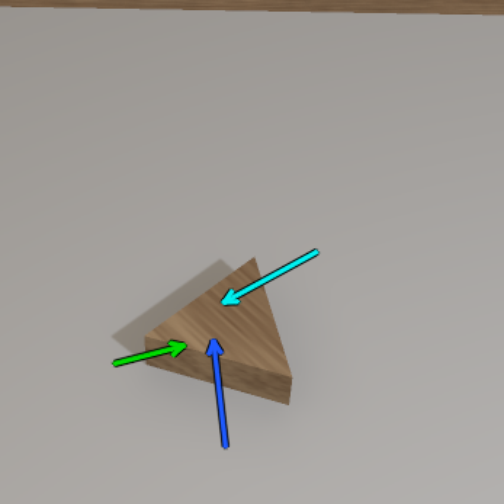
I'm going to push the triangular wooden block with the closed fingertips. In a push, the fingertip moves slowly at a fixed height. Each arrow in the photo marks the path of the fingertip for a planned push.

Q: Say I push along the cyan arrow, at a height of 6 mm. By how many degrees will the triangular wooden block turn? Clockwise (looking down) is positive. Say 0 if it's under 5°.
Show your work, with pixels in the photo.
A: The push goes from [316, 252] to [224, 302].
In the photo, it goes mostly left.
The center of mass is at [229, 336]. Projected to the push's height, it's at [229, 343].
The push's line passes above the center of mass.
Pushing left, above the center of mass, turns it counterclockwise.
Answer: -27
